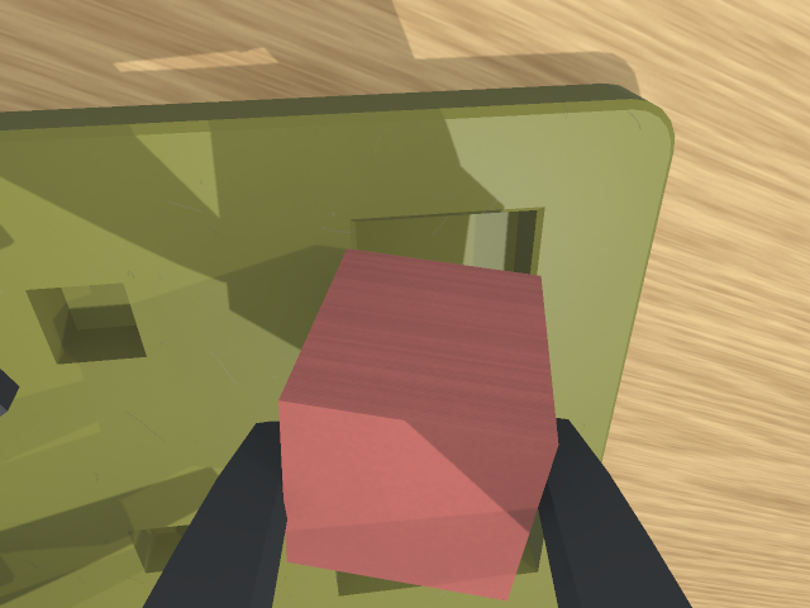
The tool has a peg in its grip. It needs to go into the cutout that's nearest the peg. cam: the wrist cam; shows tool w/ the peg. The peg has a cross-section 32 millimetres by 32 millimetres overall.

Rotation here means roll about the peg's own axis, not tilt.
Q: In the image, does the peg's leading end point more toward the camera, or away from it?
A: away
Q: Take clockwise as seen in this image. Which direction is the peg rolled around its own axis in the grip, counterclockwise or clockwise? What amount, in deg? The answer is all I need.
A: clockwise, 6 degrees
